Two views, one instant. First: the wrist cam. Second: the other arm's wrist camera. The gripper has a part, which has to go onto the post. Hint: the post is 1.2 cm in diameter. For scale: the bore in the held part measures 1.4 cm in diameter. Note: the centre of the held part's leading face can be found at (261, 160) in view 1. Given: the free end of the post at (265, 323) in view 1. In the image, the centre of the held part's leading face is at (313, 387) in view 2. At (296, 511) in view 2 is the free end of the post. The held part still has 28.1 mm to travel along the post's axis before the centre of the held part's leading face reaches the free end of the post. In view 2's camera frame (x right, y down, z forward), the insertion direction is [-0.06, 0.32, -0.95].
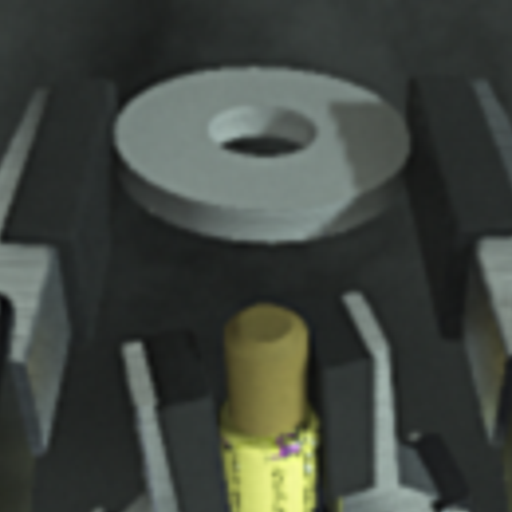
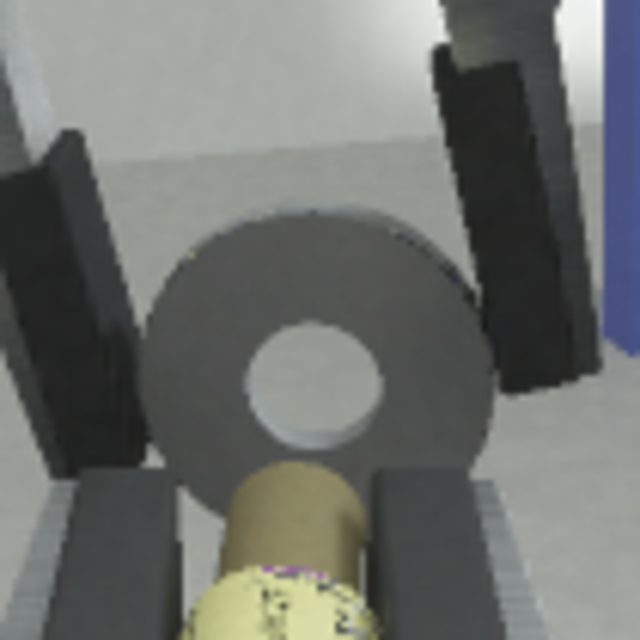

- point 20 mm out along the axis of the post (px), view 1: (263, 216)
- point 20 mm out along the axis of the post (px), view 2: (307, 409)
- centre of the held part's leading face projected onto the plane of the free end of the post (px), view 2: (300, 526)
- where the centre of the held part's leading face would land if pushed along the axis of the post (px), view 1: (264, 316)
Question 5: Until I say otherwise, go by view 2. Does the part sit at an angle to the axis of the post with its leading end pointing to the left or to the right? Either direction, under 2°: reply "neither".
left
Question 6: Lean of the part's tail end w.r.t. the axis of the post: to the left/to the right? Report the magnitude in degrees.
3.8° right
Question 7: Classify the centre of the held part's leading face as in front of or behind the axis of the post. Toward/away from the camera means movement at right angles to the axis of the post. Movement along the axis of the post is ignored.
behind
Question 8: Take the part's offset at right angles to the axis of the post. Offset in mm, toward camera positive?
-1.5 mm
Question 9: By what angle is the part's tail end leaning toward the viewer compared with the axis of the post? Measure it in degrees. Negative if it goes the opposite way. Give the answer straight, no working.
-3.5
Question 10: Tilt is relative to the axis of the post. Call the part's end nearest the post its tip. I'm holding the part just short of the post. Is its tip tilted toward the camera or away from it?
Toward the camera.
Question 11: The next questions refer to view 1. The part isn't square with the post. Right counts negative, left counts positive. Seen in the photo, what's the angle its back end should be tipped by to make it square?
2.5°
